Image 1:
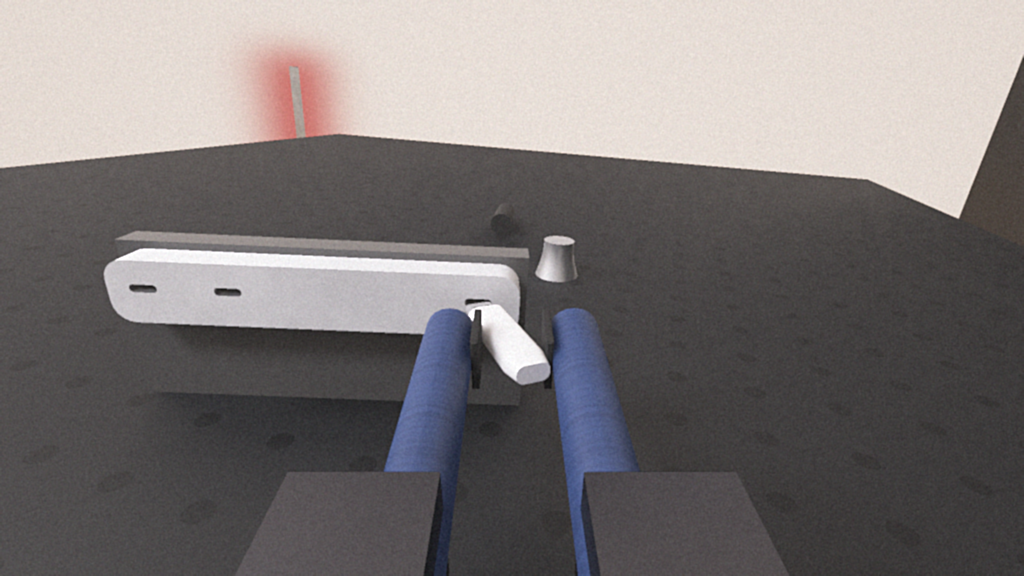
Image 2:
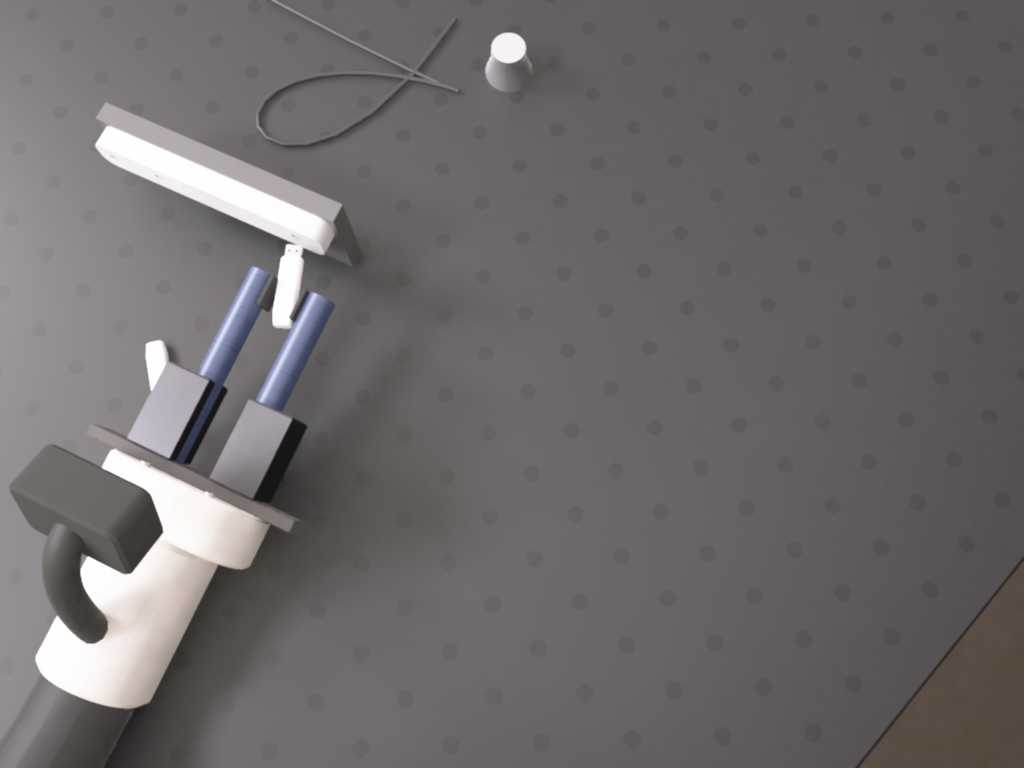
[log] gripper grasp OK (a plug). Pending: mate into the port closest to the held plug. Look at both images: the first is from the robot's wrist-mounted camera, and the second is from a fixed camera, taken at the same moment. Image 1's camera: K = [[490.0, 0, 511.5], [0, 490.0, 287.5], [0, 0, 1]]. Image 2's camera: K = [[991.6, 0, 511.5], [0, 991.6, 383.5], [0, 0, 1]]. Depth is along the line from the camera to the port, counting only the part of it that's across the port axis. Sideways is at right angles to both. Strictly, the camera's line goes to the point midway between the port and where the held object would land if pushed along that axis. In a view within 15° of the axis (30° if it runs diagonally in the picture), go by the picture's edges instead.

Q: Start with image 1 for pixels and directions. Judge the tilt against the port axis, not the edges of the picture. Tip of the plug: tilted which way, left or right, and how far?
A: 20° to the left

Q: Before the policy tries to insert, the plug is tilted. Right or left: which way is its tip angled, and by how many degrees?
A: Left, 20 degrees

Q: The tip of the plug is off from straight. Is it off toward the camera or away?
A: away

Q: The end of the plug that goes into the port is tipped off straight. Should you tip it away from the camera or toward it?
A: toward

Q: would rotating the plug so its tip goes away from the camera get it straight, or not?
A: no

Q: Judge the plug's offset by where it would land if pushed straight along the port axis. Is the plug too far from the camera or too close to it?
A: Too close to the camera, by 1 mm.

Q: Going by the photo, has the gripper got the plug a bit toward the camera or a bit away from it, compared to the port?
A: A bit toward the camera, 1 mm.
